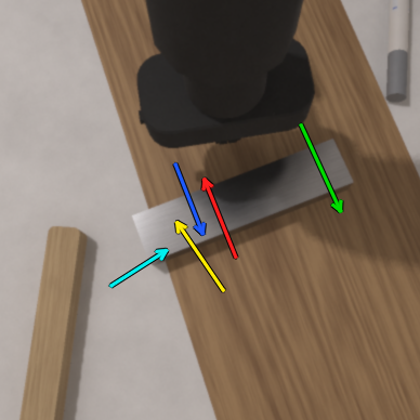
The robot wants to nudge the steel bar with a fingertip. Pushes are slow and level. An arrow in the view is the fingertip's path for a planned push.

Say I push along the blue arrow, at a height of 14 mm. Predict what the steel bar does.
It slides, and turns counterclockwise by about 25° (seen from above).
